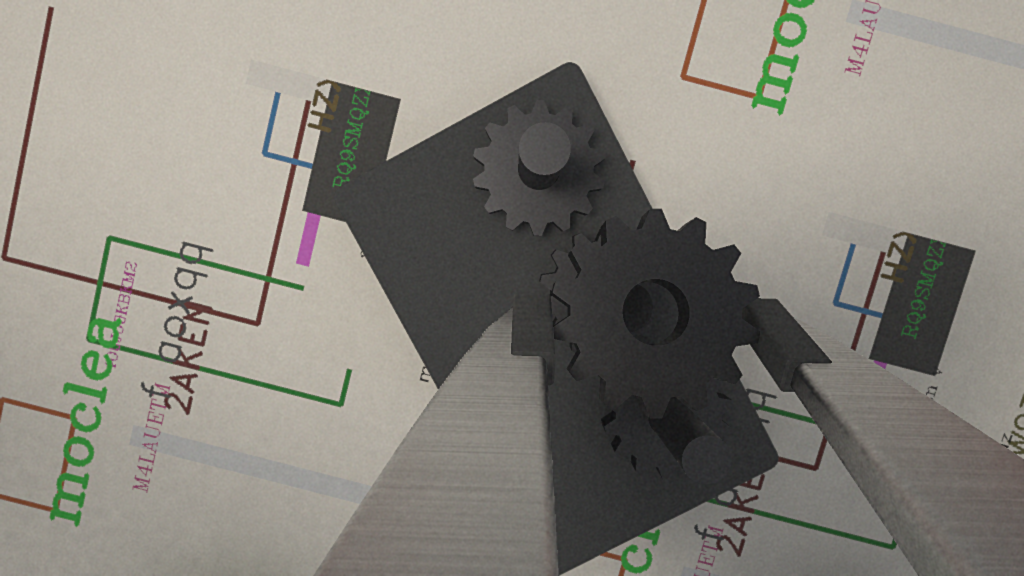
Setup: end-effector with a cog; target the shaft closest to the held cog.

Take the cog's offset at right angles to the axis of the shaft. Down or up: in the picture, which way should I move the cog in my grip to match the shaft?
down
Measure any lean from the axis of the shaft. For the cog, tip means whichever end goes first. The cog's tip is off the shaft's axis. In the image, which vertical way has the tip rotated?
Down
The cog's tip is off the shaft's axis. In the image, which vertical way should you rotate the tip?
Up
